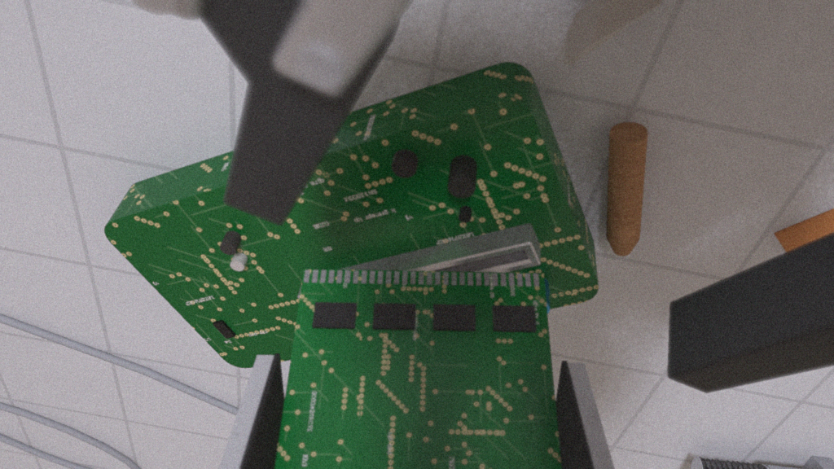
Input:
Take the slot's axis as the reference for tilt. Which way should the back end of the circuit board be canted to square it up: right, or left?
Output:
It should be canted left.
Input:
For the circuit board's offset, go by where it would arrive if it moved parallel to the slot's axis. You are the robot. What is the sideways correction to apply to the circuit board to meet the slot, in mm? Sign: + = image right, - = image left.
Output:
-2.3 mm
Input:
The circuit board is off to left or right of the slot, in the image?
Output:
Right
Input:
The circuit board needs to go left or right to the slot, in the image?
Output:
Left
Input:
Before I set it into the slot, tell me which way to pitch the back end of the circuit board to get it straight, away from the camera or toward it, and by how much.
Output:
Toward the camera by 11°
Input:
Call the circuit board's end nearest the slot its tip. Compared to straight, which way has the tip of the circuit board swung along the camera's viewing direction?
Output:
Toward the camera
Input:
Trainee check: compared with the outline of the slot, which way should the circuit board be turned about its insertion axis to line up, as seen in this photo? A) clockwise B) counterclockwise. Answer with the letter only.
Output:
B
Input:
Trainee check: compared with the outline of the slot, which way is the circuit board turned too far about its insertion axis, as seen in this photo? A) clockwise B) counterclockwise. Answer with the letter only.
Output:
A
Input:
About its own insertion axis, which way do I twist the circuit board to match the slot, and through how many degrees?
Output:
Counterclockwise, through 24 degrees.
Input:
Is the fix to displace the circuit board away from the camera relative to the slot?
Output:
Yes
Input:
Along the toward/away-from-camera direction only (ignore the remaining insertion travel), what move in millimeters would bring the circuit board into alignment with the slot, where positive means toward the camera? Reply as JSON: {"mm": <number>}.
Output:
{"mm": -7.1}
